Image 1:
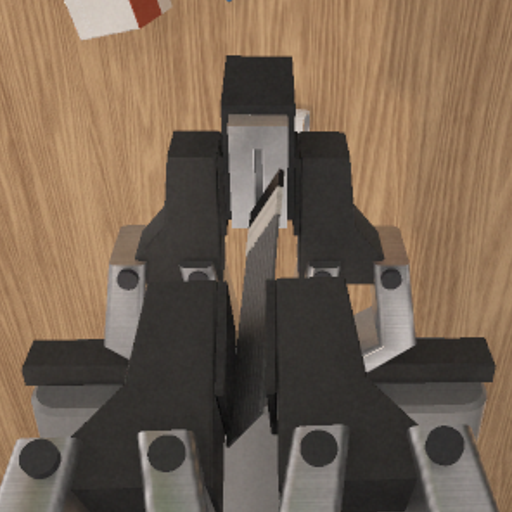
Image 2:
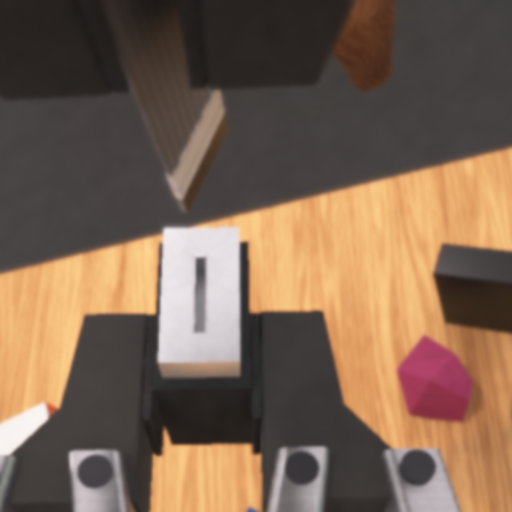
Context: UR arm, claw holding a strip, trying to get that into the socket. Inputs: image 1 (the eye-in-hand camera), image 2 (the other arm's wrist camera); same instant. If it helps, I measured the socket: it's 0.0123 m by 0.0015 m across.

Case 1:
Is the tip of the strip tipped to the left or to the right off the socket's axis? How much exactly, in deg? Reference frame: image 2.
5 degrees right

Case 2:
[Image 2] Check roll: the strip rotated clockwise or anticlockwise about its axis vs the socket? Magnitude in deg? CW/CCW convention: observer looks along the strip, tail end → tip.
26 degrees clockwise

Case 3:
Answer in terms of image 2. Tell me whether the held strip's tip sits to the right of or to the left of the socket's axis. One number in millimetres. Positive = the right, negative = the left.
2.4

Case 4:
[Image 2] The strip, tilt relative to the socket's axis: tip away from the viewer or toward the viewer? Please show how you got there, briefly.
If it were straight, the strip would be seen about 41° from end-on
It's seen about 27° from end-on
Its tail end leans 41 - 27 = 14° toward the viewer, so its tip points away from the viewer
So: Away

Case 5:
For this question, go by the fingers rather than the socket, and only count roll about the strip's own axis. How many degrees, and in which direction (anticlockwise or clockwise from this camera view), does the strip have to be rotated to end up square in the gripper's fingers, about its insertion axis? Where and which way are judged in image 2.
28°, anticlockwise

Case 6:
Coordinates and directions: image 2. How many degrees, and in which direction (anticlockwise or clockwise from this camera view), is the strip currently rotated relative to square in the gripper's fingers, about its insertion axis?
28°, clockwise

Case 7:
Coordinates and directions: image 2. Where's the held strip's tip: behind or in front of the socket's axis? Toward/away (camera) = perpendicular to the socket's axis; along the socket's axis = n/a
Behind
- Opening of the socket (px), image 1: (258, 180)
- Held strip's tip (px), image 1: (266, 192)
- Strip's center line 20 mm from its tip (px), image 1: (257, 285)
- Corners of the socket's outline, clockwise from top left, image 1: (254, 150), (262, 150), (263, 208), (255, 207)
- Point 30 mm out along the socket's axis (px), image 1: (256, 271)
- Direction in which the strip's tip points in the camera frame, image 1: [0.04, -0.82, 0.57]
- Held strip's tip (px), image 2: (204, 169)
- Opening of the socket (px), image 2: (200, 292)
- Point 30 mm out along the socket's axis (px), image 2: (179, 138)
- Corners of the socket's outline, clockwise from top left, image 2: (195, 255), (206, 255), (205, 330), (194, 331)
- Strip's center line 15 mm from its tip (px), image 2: (184, 102)
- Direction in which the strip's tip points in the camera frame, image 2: [0.07, 0.15, 0.99]
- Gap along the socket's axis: 17.1 mm
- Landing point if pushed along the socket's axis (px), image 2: (212, 249)
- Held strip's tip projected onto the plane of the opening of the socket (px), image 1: (267, 145)

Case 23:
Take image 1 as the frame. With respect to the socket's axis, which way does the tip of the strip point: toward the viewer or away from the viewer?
Toward
